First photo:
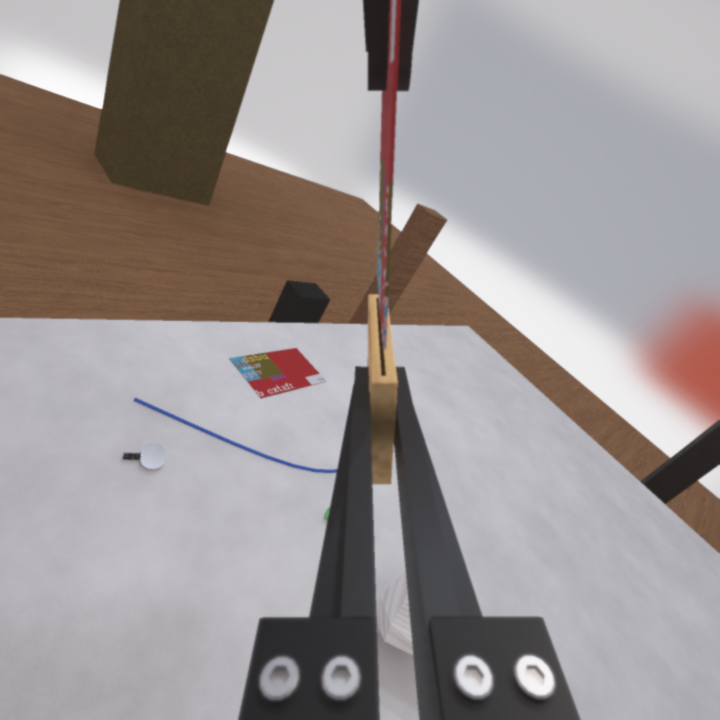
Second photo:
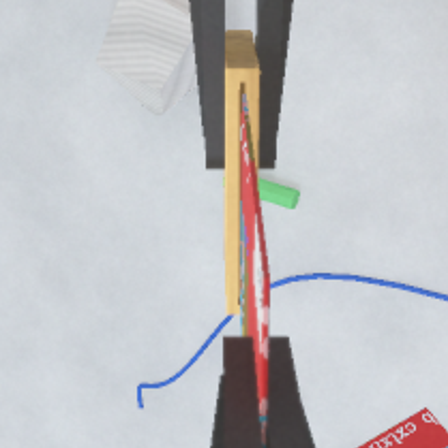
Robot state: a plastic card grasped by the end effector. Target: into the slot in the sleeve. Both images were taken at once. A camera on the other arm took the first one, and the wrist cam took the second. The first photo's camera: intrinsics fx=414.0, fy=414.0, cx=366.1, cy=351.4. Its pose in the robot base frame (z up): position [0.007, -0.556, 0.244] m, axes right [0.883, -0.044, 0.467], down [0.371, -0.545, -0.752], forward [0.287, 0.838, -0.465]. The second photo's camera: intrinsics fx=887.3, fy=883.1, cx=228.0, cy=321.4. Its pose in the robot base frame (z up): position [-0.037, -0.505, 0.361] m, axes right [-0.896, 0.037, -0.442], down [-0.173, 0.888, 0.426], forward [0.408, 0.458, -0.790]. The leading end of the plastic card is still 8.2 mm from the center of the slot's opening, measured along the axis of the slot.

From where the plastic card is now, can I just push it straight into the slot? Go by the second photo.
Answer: Yes. It's lined up and straight, so push it straight in.

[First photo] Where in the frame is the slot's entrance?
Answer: [380, 330]

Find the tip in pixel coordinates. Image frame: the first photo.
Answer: [380, 307]

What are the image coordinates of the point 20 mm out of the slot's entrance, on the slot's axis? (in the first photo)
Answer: [381, 272]

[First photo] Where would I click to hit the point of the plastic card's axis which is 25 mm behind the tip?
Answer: [383, 229]

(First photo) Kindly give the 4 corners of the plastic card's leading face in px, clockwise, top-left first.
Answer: [377, 278], [379, 278], [386, 347], [382, 347]

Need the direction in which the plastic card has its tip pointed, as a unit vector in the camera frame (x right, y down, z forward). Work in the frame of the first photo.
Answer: [-0.01, 0.86, 0.51]

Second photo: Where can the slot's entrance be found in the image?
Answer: [241, 201]

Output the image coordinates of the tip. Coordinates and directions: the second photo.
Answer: [243, 214]

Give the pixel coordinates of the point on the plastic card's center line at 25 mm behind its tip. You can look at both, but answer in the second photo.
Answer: [247, 263]

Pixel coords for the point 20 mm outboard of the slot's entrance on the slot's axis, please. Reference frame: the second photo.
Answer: [244, 236]

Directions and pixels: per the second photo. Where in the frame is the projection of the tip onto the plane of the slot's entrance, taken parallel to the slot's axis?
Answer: [241, 201]

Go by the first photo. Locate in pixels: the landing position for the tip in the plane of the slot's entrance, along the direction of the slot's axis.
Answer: [380, 330]

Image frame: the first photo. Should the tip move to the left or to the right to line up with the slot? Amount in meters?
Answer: 0.0000 m

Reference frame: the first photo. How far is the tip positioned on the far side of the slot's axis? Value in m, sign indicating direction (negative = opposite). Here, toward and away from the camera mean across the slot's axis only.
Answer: 0.0000
